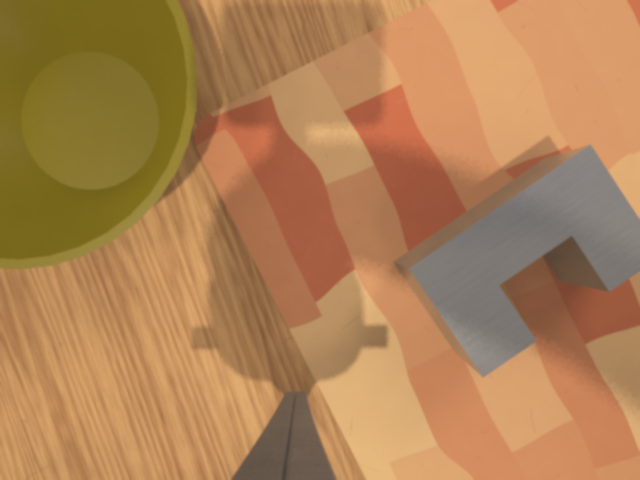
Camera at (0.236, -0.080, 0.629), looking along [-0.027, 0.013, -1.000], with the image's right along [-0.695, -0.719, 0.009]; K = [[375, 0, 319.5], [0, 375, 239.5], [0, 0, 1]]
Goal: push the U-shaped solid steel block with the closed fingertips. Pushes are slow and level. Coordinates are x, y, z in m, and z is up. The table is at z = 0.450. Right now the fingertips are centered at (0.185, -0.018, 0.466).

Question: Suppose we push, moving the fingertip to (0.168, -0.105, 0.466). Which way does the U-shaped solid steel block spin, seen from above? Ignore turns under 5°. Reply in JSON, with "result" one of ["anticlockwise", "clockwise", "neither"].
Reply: {"result": "neither"}

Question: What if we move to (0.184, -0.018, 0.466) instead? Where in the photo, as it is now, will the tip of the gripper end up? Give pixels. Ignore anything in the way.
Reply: (297, 410)

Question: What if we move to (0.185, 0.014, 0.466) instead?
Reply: (243, 459)

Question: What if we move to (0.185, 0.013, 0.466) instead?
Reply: (246, 456)
